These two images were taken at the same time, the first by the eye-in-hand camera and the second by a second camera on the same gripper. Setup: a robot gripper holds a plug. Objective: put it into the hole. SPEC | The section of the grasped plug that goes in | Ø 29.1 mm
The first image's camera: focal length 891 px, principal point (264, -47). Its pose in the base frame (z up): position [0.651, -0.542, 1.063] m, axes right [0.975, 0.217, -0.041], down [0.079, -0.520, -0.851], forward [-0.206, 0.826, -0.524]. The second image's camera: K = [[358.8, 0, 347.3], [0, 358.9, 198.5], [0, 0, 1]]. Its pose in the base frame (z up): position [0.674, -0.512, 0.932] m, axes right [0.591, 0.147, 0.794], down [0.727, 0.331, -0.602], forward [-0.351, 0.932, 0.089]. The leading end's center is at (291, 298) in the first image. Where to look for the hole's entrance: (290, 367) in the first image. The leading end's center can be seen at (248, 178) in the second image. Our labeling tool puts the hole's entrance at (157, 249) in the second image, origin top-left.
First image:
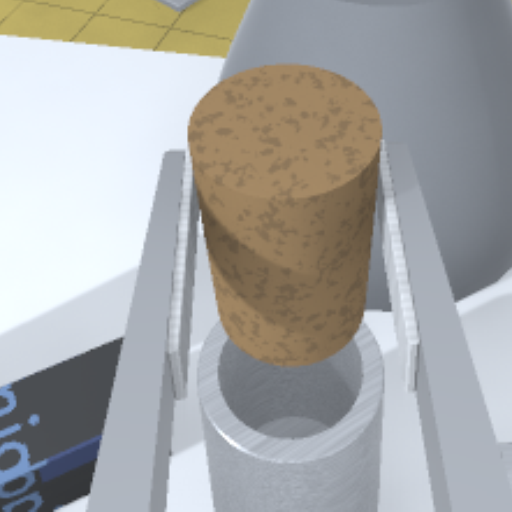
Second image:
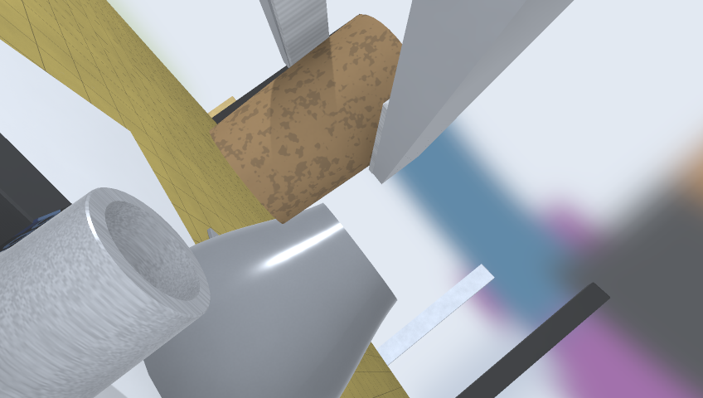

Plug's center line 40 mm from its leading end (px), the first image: (284, 136)
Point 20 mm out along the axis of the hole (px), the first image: (287, 304)
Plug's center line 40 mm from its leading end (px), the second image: (381, 81)
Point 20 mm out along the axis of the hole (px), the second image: (225, 200)
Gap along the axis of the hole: 28 mm
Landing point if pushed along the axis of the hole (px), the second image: (147, 252)
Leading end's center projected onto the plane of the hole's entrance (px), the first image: (294, 390)

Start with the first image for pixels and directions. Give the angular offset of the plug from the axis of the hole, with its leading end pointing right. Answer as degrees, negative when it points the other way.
0.0

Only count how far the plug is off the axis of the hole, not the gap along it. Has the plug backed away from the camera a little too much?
No

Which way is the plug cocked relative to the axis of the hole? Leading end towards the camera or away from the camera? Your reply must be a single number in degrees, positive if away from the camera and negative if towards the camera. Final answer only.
0.0

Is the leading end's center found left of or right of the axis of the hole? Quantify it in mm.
Right, 1 mm

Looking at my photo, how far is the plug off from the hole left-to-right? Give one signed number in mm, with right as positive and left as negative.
+1 mm

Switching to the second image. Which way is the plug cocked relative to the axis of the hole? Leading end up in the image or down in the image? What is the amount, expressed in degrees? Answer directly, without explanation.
0.0°
